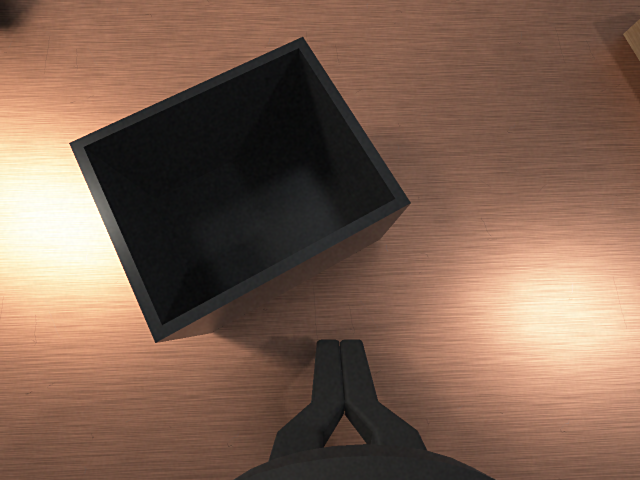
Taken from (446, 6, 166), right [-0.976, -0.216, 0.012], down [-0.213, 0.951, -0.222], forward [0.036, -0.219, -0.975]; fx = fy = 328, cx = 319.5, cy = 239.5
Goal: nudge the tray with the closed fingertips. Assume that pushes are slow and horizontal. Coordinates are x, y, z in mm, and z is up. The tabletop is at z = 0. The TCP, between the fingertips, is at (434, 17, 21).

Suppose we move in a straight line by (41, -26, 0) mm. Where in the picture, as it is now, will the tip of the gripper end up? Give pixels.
(261, 268)

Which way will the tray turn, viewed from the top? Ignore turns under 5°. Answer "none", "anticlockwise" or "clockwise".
clockwise
